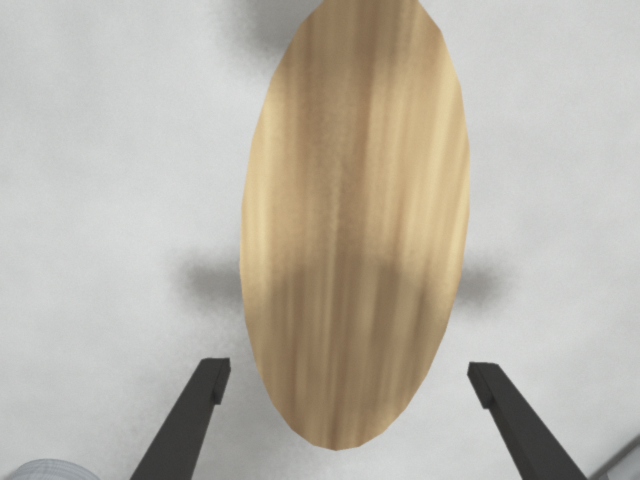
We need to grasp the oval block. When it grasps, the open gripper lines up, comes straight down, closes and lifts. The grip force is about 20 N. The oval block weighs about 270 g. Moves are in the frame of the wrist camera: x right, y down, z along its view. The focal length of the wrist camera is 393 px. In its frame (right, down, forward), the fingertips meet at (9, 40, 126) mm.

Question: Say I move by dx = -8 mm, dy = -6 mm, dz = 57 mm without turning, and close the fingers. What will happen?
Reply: A finger hits the oval block on the way in.

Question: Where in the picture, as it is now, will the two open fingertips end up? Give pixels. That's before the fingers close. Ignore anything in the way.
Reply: (242, 311) and (405, 314)
